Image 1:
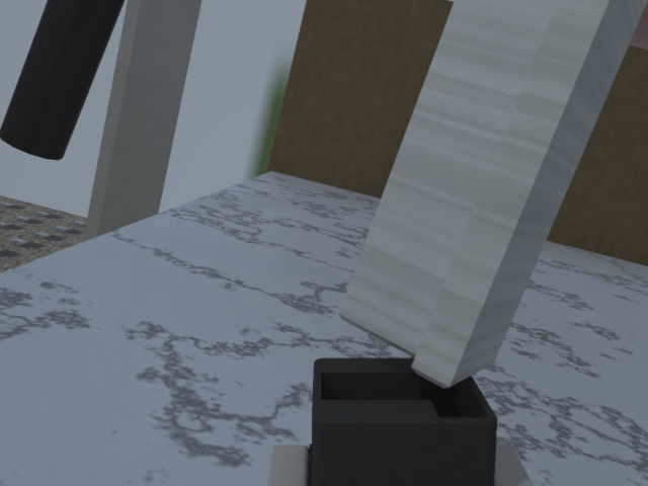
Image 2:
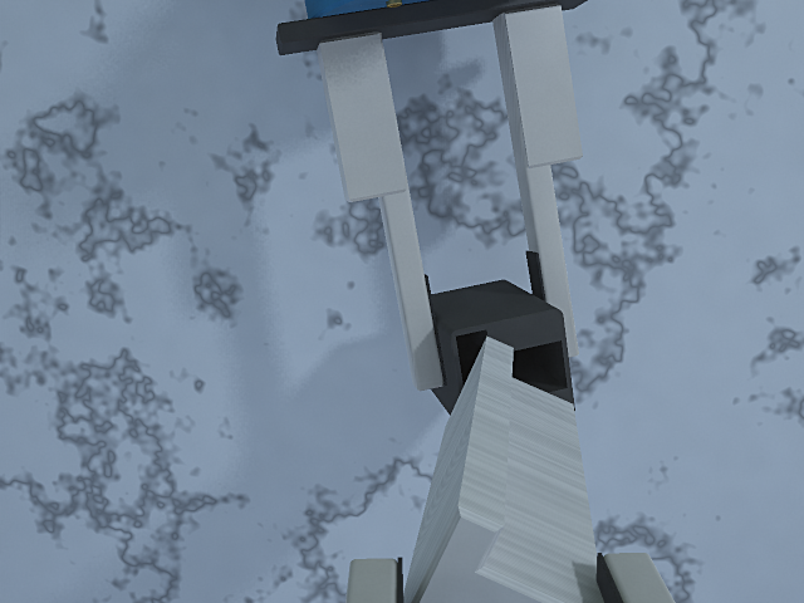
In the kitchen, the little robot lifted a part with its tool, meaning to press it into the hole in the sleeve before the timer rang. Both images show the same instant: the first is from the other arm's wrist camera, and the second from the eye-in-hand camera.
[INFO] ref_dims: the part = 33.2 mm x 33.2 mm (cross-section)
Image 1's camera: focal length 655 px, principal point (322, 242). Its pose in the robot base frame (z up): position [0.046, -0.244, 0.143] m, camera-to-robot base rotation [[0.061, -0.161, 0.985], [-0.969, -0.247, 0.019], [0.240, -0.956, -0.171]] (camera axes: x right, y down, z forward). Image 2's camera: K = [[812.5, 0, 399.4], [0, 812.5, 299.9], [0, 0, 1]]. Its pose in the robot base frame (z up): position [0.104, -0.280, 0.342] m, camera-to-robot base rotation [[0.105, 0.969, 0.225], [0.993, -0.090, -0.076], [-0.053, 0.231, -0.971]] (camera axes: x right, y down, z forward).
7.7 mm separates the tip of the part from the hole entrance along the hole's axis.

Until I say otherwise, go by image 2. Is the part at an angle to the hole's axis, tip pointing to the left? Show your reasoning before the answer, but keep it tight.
Tip at (514, 402)
50 mm back along its center line: (511, 470)
If it were straight, that would be at (576, 463)
The difference has a component of 61.4 px to the left
At about 3.71 px/mm, that's 61.4 / 3.71 = 16.5 mm
Its rear end leans asin(16.5 / 50) = 19° that way, so its tip points to the right
Answer: No

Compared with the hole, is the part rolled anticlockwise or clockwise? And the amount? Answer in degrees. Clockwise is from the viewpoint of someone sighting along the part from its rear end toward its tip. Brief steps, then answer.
Across its tip, its midline runs from (469, 382) to (559, 421)
Matched to the hole, that would run from (466, 407) to (563, 396)
So it's rolled about 32° clockwise
Answer: 32 degrees clockwise

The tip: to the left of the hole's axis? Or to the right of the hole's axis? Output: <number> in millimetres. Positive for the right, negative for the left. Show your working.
Tip at (514, 402), hole at (514, 375)
Gap along the axis ≈ 7.7 mm
Pushed straight in, it lands at (506, 394)
Its miss has a component of 7.5 px to the left
Scale that way ≈ 2.96 px/mm
Offset = 7.5 / 2.96 = 2.5 mm
Answer: -2.5

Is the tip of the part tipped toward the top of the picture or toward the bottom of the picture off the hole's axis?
Up

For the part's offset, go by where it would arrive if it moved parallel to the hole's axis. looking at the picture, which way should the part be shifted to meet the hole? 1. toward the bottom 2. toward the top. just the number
2

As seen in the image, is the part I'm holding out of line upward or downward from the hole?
downward

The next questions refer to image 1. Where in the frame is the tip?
(408, 345)

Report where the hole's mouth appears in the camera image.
(395, 385)

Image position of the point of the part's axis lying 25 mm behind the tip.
(447, 248)

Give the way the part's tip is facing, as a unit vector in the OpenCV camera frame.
[-0.33, 0.93, 0.18]

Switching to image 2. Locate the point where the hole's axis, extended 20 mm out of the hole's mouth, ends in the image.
(536, 394)

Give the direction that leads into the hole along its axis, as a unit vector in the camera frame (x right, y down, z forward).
[-0.19, -0.20, 0.96]

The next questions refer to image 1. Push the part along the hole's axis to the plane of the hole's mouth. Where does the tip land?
(407, 376)
